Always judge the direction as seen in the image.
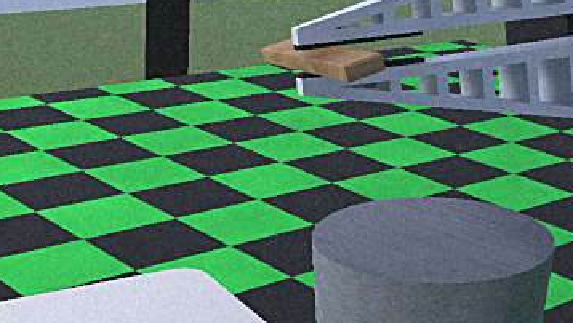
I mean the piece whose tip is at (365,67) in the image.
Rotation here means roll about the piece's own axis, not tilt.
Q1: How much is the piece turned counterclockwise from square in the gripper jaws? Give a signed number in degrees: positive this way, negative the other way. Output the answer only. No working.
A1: 12
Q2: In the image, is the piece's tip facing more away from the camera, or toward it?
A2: toward
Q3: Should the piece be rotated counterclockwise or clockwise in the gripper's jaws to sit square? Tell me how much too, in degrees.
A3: clockwise, 12 degrees
